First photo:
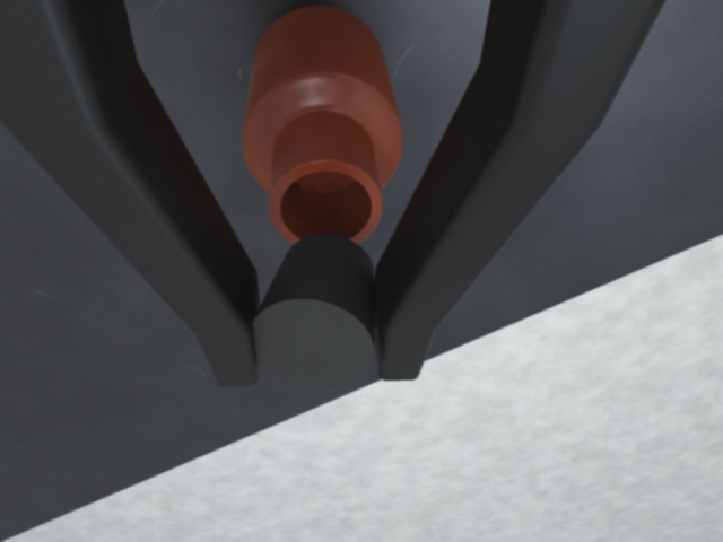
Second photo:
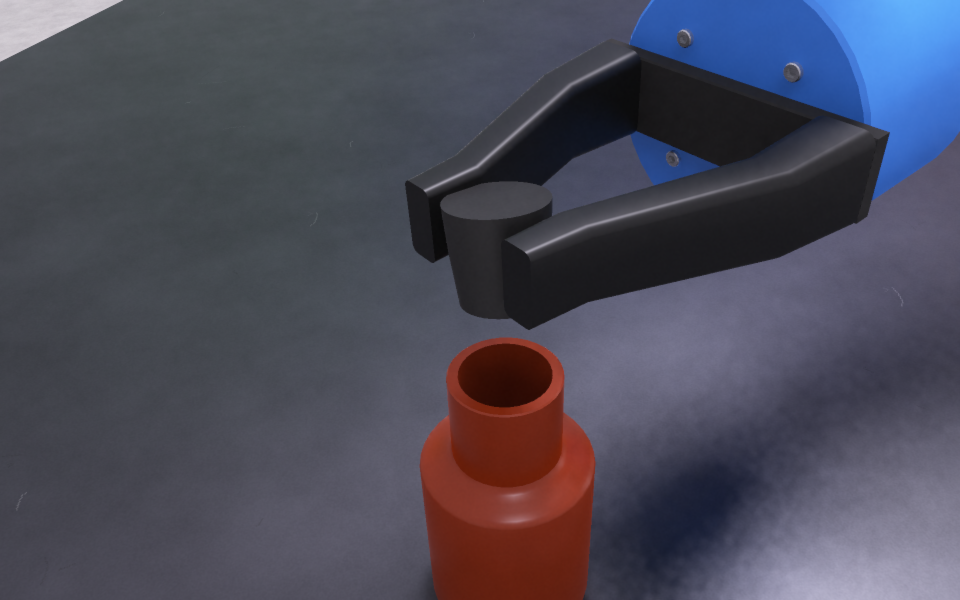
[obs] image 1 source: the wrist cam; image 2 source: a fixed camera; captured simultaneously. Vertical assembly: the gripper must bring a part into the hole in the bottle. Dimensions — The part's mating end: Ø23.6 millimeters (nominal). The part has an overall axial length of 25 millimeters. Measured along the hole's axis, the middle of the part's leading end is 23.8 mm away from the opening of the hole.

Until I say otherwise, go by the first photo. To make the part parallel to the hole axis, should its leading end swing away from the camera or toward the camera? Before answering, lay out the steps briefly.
If it were straight, the part would be seen about 43° from end-on
It's seen about 39° from end-on
Its back end leans 43 - 39 = 4° toward the camera, so its leading end points away from the camera
Final answer: Toward
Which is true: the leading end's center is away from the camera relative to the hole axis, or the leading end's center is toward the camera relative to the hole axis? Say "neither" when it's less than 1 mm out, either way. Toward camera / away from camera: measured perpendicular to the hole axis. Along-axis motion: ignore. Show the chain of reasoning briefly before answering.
The first photo: leading end at (329, 271), hole at (326, 209)
The second photo: leading end at (504, 298), hole at (505, 374)
Let g be the gap along the axis, d the offset away from the first photo's camera, and s the offset to the right in the first photo
s ≈ 0.1 mm
In the first photo it looks 14.2 mm out along the axis: 0.6 g + 0.8 d = 14.2
In the second photo it looks 17.7 mm out along the axis: 0.74 g - 0.44 d - 0.5 s = 17.7
Solving: g = 23.9 mm, d = -0.2 mm
Final answer: neither
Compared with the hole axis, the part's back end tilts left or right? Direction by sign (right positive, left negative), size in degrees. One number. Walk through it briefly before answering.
Leading end at (329, 271)
20 mm back along its center line: (314, 331)
If it were straight, that would be at (331, 337)
The difference has a component of 16.7 px left
At about 4.87 px/mm, that's 16.7 / 4.87 = 3.4 mm
Its back end leans asin(3.4 / 20) = 10° that way, so its leading end points right
Final answer: -10
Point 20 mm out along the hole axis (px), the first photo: (328, 260)
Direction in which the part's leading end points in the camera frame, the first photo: [0.11, -0.61, 0.79]
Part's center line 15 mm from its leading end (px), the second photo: (499, 239)
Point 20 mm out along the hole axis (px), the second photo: (503, 311)
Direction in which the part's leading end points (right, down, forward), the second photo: [0.08, 0.89, 0.44]
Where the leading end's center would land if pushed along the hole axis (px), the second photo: (505, 373)
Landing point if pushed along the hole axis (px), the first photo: (326, 209)
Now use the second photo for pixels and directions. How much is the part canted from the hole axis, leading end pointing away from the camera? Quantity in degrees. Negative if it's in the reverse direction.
-11
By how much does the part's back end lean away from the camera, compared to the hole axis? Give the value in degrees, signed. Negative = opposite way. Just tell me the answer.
11
